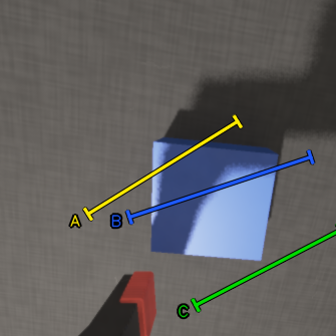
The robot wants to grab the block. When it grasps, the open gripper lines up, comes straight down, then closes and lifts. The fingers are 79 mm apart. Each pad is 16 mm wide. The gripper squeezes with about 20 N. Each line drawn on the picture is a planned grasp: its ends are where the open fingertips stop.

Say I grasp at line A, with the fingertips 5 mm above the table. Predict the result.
It slips out as the fingers close.
